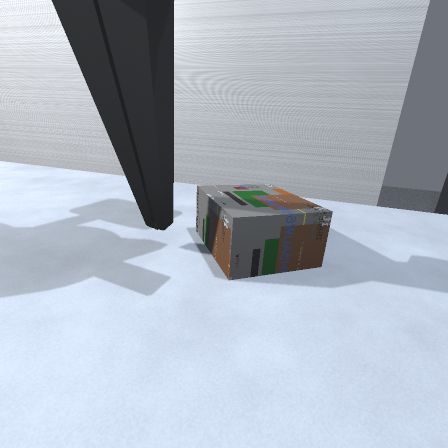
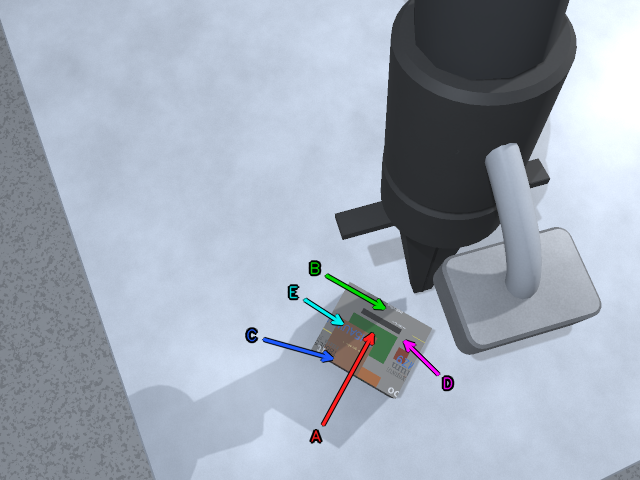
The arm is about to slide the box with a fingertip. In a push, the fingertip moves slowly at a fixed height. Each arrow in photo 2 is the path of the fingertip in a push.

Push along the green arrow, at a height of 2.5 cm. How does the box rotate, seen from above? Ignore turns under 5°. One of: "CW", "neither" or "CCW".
CW

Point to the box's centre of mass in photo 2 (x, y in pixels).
(370, 340)
